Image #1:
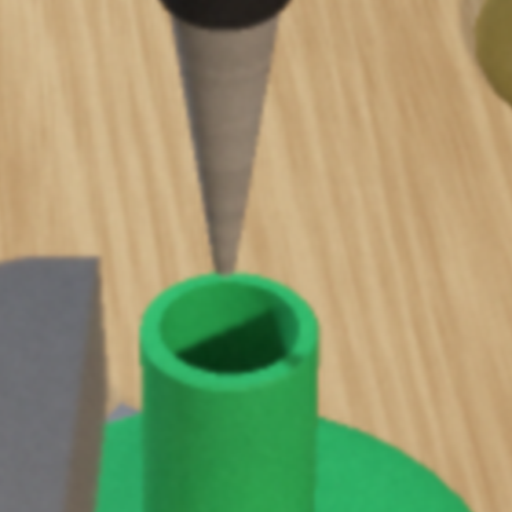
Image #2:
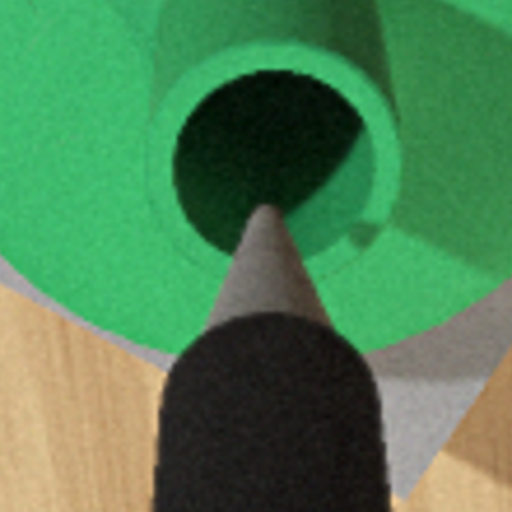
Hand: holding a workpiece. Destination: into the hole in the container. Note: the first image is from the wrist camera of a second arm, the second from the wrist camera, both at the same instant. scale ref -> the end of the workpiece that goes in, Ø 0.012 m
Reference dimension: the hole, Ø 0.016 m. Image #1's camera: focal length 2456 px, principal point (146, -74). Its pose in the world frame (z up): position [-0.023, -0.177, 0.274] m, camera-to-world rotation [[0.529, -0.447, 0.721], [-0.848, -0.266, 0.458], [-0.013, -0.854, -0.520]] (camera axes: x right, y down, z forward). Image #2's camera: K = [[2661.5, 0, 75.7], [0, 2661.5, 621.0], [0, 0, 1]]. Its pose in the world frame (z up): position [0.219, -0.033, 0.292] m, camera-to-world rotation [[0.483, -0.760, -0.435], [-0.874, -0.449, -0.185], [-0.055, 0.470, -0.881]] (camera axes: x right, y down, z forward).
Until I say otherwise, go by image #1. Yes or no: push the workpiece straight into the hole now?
Yes. It's lined up and straight, so guide it straight in.
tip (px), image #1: (224, 269)
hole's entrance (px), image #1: (229, 327)
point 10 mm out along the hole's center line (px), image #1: (229, 257)
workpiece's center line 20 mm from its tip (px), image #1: (224, 122)
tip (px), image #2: (266, 220)
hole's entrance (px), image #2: (273, 169)
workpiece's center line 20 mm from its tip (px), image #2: (268, 318)
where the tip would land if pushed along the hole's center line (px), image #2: (265, 181)
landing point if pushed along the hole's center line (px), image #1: (224, 332)
